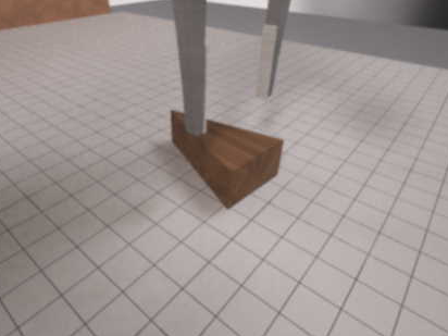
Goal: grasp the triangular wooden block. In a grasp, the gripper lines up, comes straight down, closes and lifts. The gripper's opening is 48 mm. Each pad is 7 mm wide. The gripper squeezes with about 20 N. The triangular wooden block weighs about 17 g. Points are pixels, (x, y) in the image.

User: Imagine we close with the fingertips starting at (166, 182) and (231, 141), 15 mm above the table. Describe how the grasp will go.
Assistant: A finger hits the triangular wooden block on the way in.
